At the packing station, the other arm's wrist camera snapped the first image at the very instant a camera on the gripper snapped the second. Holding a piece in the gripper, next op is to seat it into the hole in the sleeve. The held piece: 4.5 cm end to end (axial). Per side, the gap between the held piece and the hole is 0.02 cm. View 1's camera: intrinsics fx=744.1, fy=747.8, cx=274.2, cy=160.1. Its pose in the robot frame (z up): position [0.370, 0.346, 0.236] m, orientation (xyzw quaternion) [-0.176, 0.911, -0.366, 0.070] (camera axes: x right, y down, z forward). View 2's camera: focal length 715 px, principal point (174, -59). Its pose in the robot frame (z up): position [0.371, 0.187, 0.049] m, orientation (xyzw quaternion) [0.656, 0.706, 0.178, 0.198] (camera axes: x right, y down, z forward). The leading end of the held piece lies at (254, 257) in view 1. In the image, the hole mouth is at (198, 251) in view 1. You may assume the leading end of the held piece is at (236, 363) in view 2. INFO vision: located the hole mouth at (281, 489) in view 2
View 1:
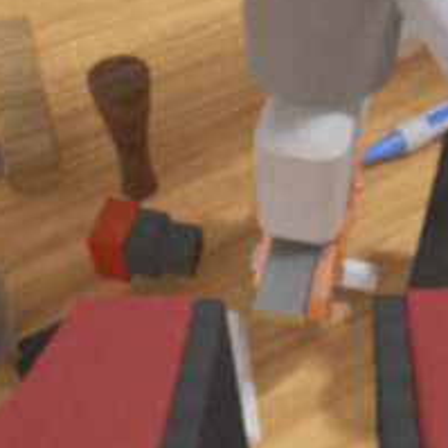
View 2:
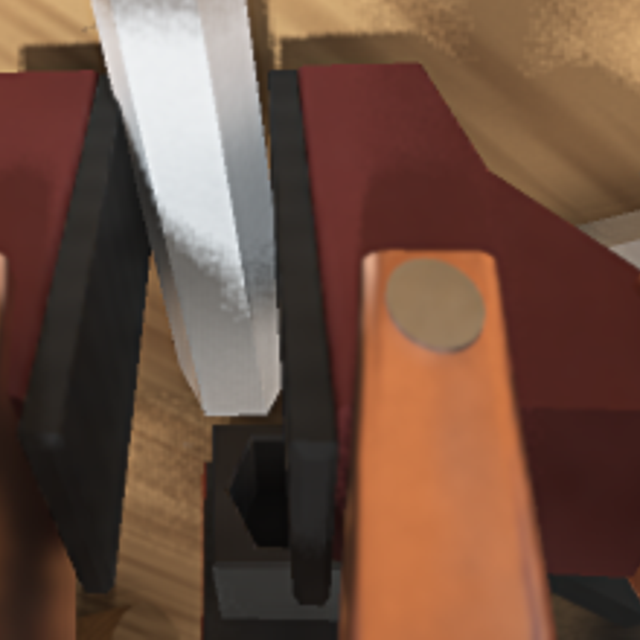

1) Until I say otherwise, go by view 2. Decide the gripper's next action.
Swing the piece's rear end 3 degrees to the right and 4 degrees nearer to the camera, pivoting on its leading end. Shift the piece 3 mm to the right and 2 mm nearer to the camera. Then slide it straight in.

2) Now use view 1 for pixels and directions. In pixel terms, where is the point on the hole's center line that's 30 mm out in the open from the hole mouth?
(277, 266)

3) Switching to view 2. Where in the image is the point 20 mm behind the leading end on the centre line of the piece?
(206, 207)

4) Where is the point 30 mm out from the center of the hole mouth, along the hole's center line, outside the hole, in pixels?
(270, 321)

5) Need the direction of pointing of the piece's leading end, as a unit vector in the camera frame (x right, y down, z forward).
[0.16, 0.89, 0.43]

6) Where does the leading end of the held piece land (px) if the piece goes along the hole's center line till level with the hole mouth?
(248, 470)

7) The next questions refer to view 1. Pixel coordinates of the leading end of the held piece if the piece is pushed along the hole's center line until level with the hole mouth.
(201, 247)

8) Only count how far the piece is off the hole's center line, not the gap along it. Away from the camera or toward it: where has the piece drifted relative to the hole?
Away from it

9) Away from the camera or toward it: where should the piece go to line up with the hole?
Toward it
